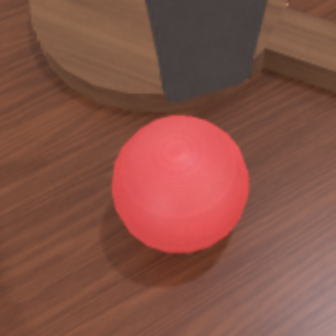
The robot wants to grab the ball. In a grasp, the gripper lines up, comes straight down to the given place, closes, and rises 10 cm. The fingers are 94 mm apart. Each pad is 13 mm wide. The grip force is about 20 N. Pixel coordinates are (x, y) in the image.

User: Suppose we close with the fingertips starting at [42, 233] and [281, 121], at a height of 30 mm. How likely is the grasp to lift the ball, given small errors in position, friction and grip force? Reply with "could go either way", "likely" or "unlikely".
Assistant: likely
